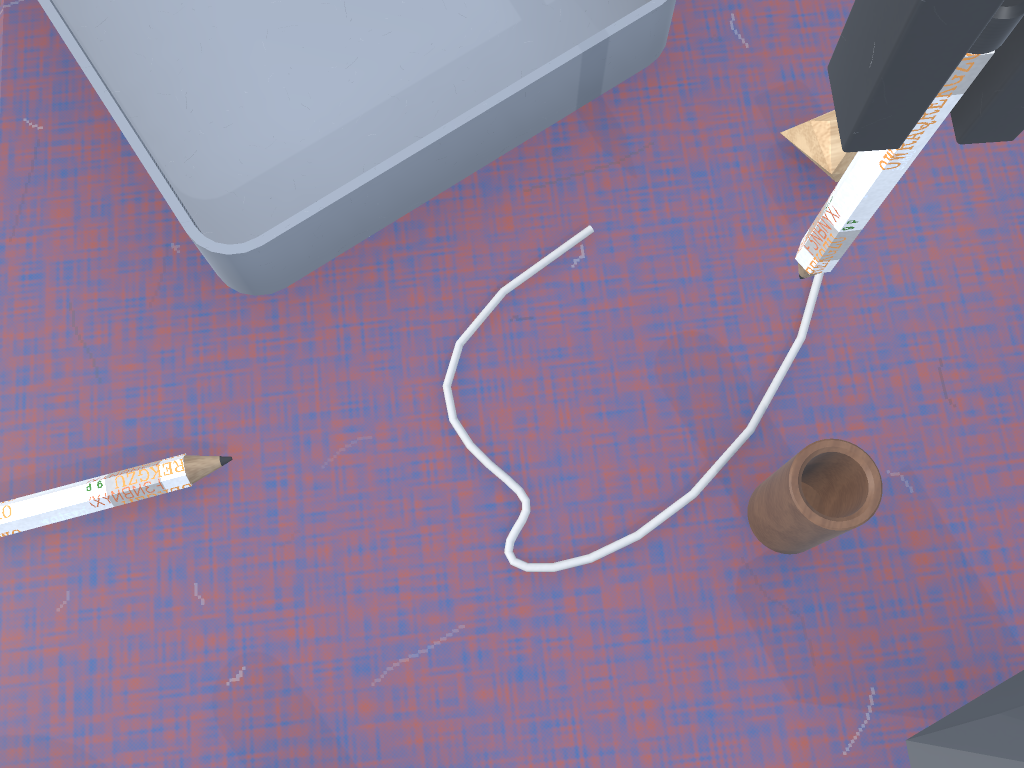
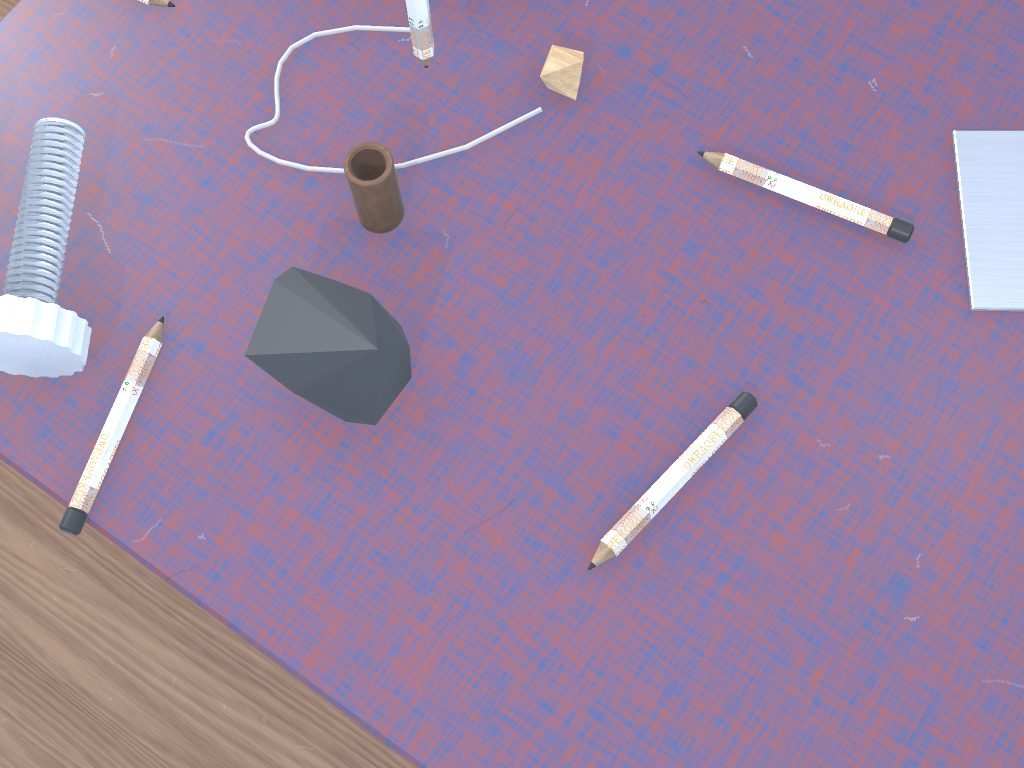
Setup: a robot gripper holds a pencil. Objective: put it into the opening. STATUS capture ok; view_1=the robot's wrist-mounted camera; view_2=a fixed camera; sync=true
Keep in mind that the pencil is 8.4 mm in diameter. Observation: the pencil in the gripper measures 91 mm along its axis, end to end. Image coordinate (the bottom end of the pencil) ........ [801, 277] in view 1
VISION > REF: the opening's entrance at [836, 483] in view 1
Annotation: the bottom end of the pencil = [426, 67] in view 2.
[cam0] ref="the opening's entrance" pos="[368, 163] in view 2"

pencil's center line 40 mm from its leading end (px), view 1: [865, 184]
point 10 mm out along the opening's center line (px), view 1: [851, 474]
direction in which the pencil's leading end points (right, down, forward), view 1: [0.01, 0.29, 0.96]
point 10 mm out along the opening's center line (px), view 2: [364, 149]
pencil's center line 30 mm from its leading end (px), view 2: [419, 19]
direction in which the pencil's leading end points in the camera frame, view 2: [0.02, 0.35, 0.94]
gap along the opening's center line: 10.4 mm
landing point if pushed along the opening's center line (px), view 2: [428, 82]
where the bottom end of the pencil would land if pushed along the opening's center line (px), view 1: [788, 295]
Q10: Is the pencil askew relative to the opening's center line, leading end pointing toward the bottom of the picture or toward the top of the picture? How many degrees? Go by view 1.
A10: down, 1°
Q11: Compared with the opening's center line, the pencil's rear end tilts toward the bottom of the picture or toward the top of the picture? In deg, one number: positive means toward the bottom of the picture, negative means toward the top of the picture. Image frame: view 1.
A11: -1
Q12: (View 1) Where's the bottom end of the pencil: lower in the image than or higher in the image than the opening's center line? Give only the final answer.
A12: higher
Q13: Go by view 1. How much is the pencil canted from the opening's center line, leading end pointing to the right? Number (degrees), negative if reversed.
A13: 0
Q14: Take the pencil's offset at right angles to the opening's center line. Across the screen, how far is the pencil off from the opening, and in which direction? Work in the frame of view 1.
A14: 6.5 mm to the left
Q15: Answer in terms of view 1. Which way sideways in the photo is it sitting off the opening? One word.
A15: left
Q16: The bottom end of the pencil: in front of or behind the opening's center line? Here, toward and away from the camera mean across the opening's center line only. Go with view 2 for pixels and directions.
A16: behind
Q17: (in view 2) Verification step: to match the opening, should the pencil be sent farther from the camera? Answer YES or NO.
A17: NO
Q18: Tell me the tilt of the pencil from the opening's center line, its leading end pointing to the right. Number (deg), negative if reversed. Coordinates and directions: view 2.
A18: -1
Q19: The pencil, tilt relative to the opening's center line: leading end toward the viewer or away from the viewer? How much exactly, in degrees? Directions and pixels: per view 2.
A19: 0°
